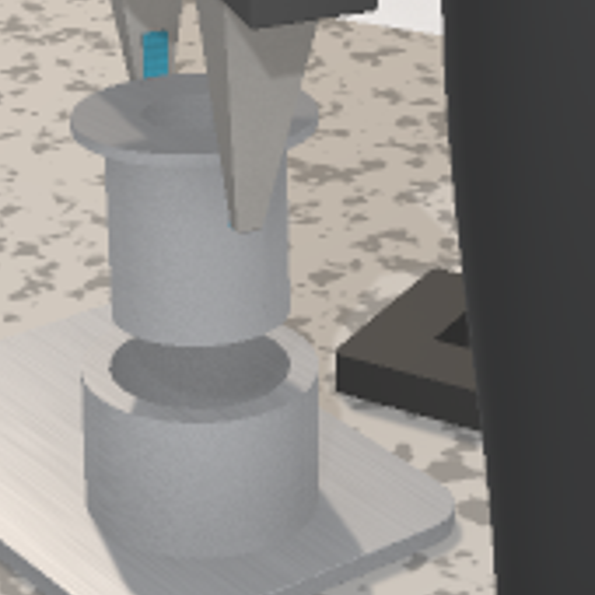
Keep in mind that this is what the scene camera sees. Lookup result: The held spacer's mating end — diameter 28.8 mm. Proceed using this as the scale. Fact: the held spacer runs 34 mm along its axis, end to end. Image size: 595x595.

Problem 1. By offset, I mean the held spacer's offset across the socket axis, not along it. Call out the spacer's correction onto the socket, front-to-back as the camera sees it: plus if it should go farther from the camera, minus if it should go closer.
+5.4 mm
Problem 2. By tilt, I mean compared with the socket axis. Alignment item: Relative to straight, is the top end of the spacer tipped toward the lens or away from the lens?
The top end is tipped 4° away from the lens.
